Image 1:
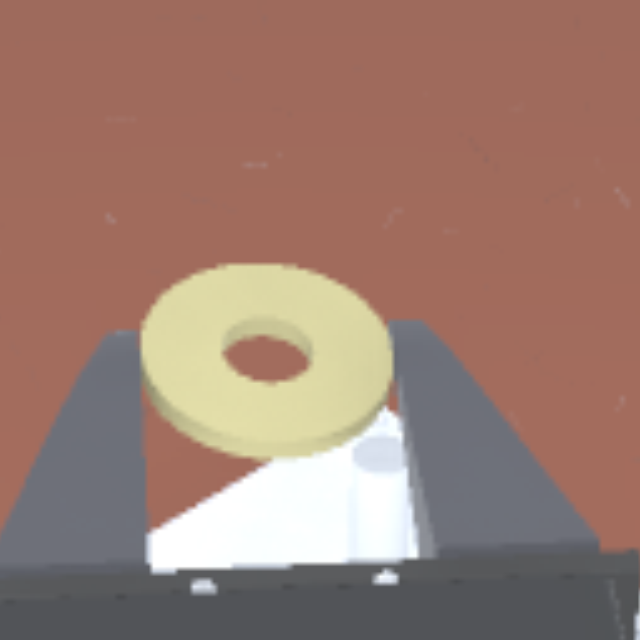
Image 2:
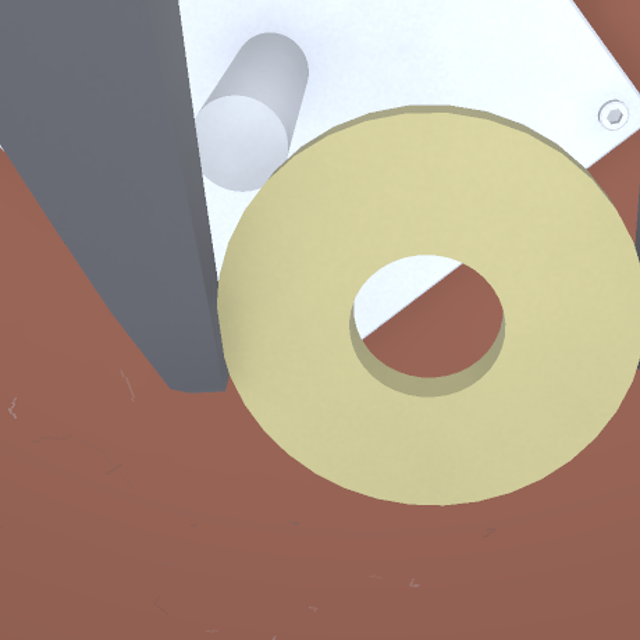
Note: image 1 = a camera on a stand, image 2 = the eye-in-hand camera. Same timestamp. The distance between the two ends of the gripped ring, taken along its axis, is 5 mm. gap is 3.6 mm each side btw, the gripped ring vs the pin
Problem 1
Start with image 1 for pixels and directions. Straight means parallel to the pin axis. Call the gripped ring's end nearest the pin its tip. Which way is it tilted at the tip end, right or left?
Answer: left
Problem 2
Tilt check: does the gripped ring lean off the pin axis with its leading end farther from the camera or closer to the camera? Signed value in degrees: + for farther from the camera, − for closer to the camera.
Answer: 5
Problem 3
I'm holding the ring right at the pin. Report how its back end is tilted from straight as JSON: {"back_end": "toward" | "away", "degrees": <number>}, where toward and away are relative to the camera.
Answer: {"back_end": "toward", "degrees": 5}
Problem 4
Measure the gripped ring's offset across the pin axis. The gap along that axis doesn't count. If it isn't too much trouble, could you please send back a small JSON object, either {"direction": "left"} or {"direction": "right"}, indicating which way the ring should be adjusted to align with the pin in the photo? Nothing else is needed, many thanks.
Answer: {"direction": "right"}
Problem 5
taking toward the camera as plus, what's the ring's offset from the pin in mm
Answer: -20 mm
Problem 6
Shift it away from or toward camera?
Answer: Toward
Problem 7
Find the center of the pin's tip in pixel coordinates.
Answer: (382, 454)
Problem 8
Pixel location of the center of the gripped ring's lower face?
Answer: (265, 368)
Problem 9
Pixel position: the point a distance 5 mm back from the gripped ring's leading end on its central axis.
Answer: (267, 351)
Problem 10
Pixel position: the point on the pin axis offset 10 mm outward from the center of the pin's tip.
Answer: (383, 417)
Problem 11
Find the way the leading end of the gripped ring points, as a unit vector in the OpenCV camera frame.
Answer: [-0.07, 0.76, 0.65]
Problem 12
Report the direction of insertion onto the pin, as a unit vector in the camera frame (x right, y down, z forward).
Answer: [0.01, 0.81, 0.59]
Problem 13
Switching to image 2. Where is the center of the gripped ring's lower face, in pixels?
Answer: (427, 311)
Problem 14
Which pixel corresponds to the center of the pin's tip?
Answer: (238, 144)
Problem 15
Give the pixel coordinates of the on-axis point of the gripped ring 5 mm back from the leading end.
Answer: (426, 327)
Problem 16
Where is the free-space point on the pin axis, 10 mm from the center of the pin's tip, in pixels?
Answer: (227, 170)
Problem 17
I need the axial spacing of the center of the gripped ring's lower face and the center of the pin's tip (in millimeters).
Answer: 6
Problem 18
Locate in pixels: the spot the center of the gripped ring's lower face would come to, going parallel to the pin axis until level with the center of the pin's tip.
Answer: (425, 290)
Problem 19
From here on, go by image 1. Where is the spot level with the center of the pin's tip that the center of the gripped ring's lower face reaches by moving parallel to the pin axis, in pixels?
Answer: (265, 390)
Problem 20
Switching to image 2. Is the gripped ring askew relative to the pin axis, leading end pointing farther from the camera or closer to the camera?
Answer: Farther
